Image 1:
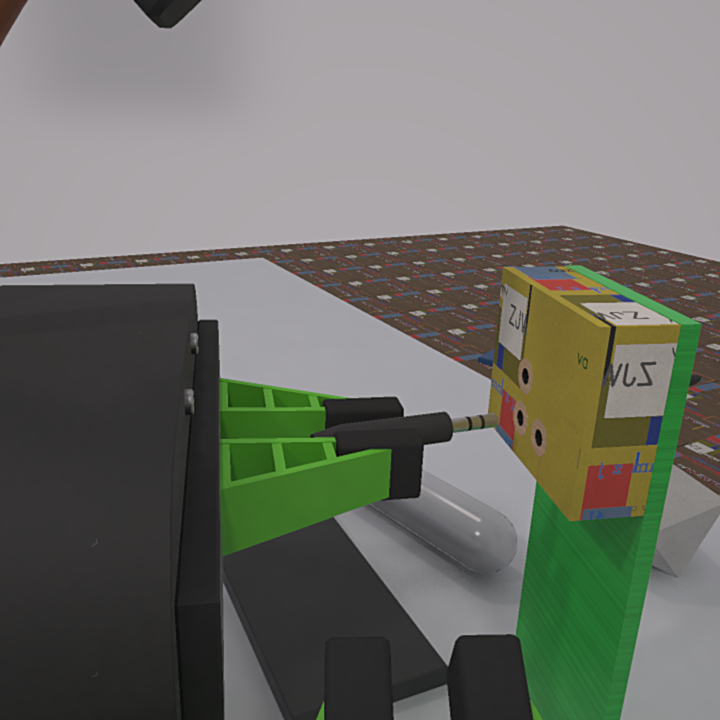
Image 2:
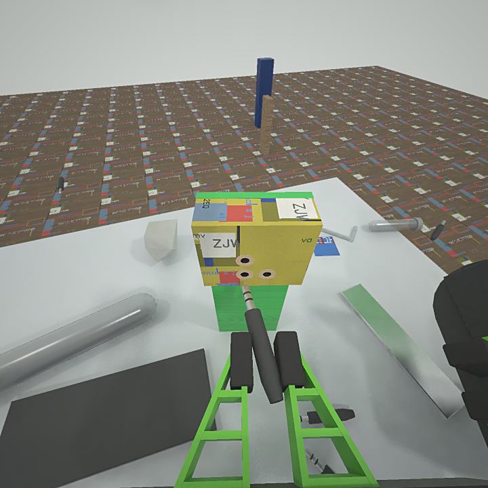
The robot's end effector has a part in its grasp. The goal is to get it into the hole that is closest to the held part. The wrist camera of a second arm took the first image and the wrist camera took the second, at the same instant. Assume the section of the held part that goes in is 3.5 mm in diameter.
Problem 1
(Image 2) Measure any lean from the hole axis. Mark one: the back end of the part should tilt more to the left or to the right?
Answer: left
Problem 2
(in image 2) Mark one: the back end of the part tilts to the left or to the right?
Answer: right
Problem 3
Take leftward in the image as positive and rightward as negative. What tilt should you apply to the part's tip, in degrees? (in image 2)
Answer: -12°
